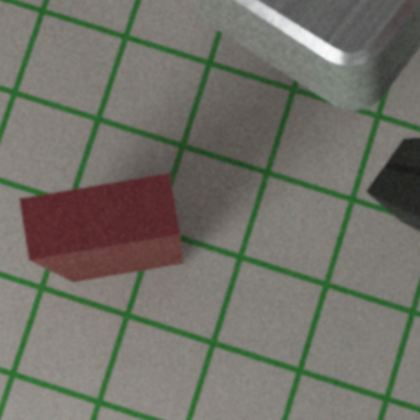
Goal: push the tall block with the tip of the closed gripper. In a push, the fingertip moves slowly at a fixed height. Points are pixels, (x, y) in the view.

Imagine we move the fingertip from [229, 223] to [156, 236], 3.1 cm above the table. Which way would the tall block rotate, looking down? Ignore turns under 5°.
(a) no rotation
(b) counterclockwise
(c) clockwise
a
